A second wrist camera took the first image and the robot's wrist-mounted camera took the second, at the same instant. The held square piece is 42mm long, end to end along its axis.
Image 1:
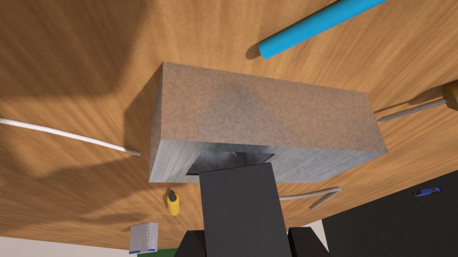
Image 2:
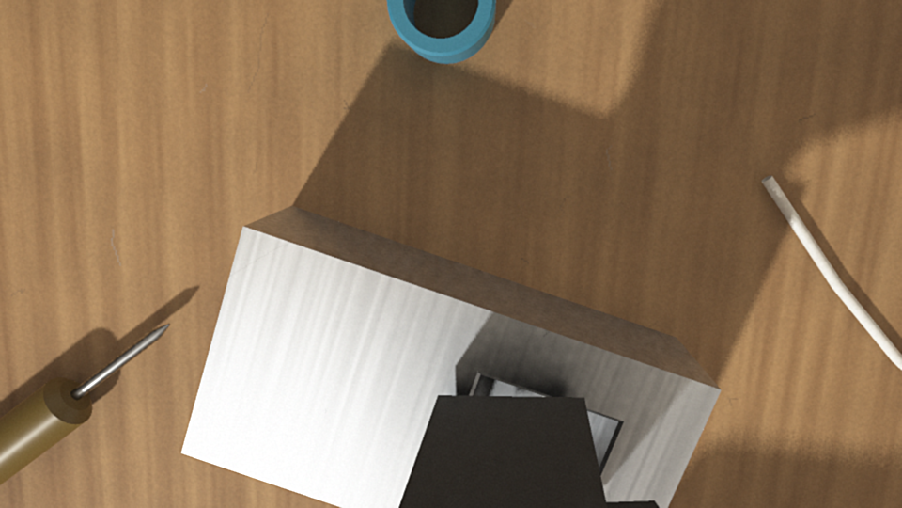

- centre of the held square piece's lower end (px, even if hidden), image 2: [511, 462]
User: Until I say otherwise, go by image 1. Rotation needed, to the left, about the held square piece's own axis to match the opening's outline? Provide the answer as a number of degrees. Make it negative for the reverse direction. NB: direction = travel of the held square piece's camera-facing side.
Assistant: -21
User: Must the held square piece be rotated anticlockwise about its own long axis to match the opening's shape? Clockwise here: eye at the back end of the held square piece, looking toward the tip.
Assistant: no
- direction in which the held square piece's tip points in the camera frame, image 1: [-0.14, -0.90, 0.42]
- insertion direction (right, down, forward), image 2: [0.06, -0.20, 0.98]
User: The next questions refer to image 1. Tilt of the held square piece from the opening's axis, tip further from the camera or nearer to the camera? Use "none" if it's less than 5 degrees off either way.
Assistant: none
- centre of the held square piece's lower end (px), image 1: [234, 176]
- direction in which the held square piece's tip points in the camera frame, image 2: [0.12, -0.18, 0.98]
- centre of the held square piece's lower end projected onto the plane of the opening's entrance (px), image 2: [510, 451]
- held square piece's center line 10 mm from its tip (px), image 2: [509, 496]
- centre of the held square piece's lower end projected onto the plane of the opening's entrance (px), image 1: [234, 166]
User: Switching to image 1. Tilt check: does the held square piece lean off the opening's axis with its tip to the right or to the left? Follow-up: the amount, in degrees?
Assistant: 3 degrees left
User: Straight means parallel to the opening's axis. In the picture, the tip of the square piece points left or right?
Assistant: left
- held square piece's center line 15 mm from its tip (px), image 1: [242, 221]
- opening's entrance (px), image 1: [227, 165]
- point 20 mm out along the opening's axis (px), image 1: [232, 226]
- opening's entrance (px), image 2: [524, 462]
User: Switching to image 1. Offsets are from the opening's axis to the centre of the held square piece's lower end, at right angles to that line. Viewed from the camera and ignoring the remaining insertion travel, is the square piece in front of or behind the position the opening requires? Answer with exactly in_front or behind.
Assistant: behind
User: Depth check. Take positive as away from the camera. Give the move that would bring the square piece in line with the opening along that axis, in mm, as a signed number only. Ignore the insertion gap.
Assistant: -2.0
